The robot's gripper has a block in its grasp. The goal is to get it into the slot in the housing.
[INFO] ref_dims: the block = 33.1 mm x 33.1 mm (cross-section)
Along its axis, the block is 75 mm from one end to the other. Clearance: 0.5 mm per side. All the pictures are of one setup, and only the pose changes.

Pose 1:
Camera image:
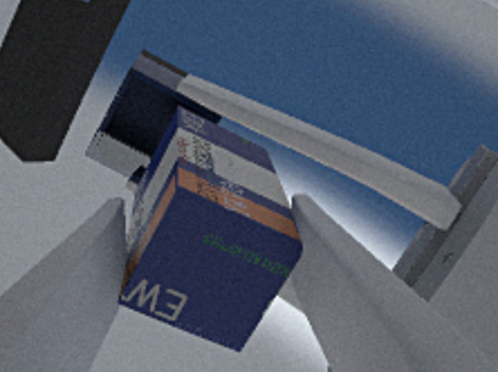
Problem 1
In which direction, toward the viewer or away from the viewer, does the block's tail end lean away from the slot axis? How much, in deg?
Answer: 0°
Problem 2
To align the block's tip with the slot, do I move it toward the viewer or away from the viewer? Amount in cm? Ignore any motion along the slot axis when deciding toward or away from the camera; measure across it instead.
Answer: 0.2 cm toward
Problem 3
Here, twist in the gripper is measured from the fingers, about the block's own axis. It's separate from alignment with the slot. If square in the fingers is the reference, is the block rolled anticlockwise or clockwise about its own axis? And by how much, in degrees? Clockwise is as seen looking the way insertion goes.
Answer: 29° clockwise
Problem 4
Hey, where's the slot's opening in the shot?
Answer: (152, 136)
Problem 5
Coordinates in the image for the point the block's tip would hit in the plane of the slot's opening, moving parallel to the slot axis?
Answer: (200, 148)

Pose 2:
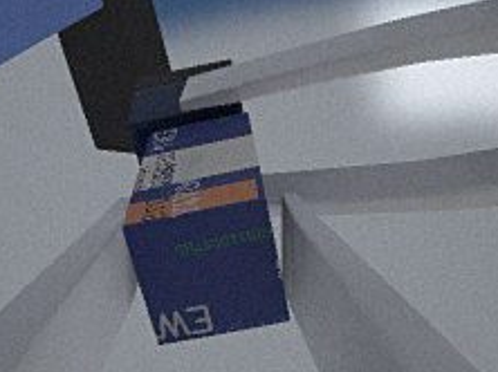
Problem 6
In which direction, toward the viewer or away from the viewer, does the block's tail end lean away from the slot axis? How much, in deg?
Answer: 7° toward
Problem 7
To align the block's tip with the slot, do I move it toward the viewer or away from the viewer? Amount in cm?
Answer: 0.1 cm away
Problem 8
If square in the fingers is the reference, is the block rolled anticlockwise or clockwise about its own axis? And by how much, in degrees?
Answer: 11° anticlockwise
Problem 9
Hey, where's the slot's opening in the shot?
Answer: (196, 164)
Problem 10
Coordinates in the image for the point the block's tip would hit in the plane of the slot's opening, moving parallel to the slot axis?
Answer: (209, 161)

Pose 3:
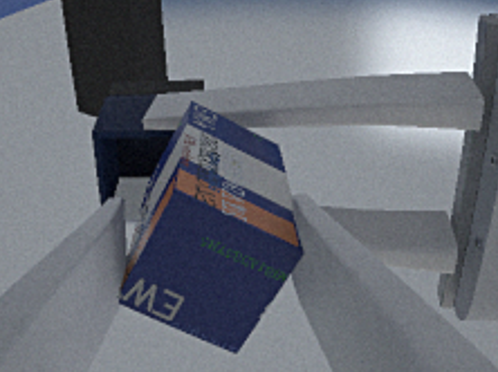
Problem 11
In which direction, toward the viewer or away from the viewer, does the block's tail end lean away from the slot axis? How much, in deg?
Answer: 7° toward
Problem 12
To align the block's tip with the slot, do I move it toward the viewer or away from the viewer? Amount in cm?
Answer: 1.5 cm away
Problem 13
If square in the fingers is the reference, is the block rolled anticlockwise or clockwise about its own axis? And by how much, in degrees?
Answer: 29° clockwise
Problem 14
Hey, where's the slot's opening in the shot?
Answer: (149, 179)
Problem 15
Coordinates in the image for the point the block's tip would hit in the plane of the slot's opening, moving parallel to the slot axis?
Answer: (212, 149)

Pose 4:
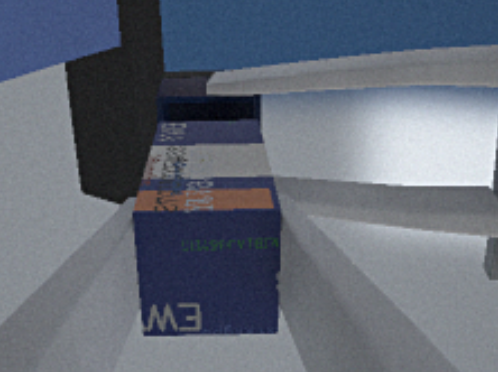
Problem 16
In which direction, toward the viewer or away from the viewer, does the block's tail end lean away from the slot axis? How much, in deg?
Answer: 0°
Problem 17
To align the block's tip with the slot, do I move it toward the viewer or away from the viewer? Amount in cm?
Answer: 0.0 cm
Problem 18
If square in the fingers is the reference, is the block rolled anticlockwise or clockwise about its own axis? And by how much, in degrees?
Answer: 0°
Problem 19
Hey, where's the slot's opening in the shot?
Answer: (209, 146)
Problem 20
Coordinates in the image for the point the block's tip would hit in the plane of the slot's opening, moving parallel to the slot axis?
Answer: (209, 146)

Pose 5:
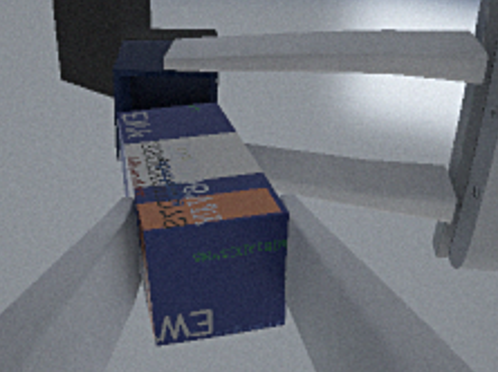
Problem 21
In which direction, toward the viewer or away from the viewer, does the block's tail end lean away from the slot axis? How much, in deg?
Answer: 6° toward
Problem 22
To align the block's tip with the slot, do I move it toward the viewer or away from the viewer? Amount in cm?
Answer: 0.2 cm away
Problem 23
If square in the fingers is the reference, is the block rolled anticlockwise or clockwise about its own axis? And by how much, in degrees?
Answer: 0°
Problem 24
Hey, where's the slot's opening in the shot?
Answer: (165, 118)
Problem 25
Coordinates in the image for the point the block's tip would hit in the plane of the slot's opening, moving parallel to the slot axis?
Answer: (174, 114)

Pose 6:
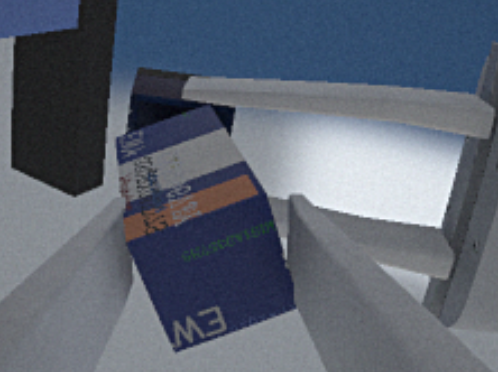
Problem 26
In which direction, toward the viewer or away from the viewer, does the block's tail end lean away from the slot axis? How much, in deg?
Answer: 1° away
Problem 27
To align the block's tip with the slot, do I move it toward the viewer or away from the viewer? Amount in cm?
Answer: 0.3 cm away
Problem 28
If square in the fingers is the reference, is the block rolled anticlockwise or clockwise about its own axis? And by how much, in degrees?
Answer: 16° anticlockwise
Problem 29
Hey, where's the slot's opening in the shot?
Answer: (176, 150)
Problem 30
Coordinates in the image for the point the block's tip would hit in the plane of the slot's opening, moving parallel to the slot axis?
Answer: (177, 143)

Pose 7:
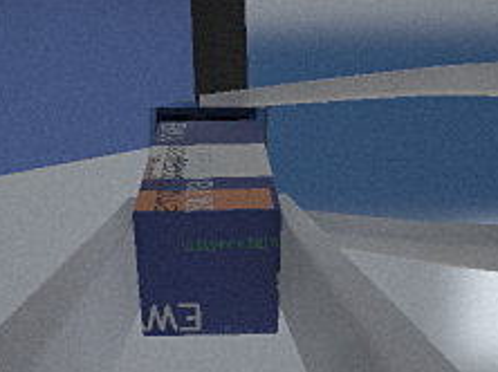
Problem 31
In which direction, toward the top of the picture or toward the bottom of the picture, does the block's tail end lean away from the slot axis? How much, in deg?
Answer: 11° down
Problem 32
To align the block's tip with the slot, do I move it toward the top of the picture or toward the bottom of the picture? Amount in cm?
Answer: 0.0 cm
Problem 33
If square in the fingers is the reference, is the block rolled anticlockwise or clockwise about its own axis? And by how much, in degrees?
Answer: 0°
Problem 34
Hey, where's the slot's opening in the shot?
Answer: (201, 162)
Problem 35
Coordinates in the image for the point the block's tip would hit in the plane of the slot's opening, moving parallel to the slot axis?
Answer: (214, 163)

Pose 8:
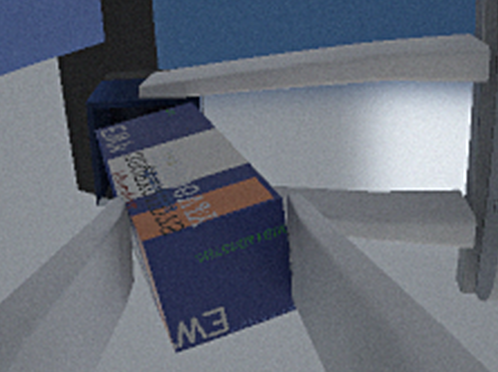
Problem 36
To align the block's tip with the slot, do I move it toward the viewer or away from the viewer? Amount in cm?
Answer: 0.1 cm away
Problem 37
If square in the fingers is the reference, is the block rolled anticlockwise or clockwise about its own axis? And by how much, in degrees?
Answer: 10° anticlockwise
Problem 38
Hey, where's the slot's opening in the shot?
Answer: (145, 153)
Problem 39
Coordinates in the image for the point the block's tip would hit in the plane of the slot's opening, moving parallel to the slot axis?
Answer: (156, 153)
